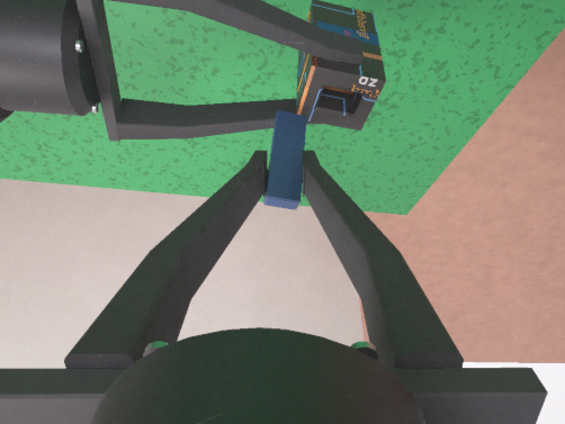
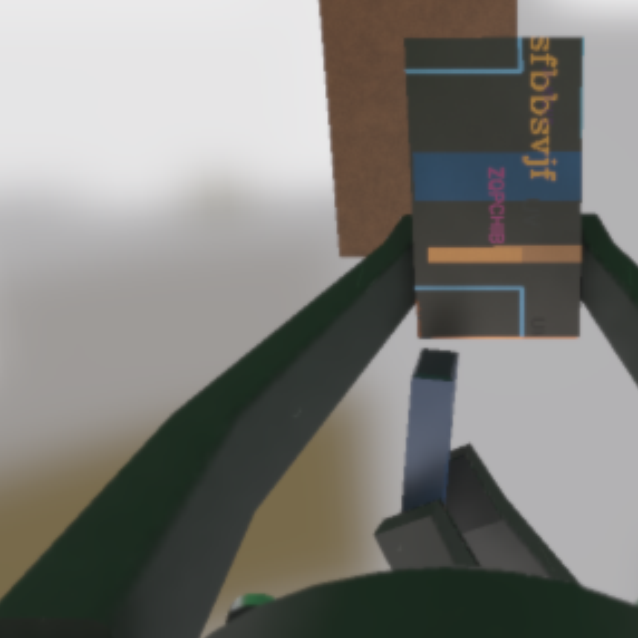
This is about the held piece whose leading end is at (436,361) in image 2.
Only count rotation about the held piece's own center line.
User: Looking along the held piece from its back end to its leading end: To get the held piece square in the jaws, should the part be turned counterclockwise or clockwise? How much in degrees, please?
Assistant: Counterclockwise, 13°
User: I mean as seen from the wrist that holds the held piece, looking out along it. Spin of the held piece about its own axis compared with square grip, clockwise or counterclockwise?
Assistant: Clockwise
